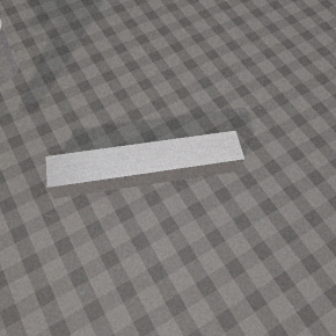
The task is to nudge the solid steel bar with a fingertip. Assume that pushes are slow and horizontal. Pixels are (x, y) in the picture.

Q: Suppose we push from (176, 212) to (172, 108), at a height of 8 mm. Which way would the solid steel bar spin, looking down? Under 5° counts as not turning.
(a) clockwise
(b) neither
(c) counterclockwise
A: c

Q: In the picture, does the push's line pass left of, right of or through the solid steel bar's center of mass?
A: Right of it

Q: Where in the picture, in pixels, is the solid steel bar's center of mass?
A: (145, 164)

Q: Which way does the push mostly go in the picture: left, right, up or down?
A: up
